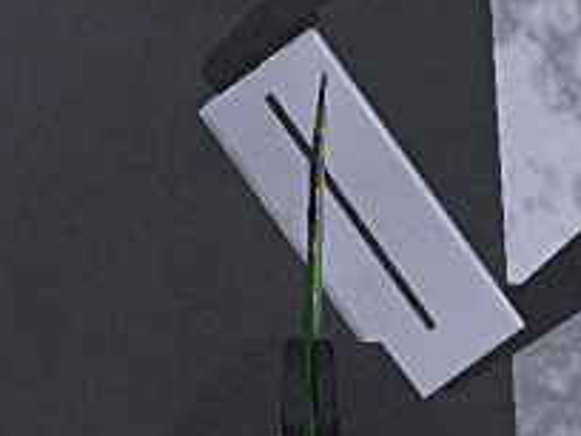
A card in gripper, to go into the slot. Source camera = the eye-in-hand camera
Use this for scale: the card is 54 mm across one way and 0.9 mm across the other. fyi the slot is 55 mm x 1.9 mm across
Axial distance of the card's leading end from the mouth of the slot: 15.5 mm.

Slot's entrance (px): (349, 211)
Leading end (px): (320, 220)
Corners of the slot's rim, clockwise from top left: (264, 99), (272, 93), (435, 324), (427, 329)
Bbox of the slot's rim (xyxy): [264, 93, 435, 329]
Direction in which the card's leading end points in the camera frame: [0.05, -0.04, 1.00]
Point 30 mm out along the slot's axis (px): (357, 237)
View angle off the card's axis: 13°
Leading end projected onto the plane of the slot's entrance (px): (319, 208)
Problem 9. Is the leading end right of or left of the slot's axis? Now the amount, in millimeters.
6.0 mm left
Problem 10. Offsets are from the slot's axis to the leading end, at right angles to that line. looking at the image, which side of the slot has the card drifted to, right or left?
left
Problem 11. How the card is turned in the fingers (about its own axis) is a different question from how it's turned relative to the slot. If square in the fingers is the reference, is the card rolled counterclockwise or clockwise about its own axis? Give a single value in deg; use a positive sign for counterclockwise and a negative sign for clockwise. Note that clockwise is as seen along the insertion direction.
-1
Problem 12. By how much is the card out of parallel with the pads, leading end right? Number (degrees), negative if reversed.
+2
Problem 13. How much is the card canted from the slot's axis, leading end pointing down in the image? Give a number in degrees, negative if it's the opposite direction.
-4
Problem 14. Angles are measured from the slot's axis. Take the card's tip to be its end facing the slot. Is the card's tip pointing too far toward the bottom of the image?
No
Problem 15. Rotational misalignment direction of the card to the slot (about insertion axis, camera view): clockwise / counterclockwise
clockwise
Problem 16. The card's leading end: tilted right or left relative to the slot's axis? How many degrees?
2° right
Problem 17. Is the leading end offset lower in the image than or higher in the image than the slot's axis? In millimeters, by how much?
0.6 mm higher
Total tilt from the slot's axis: 5°
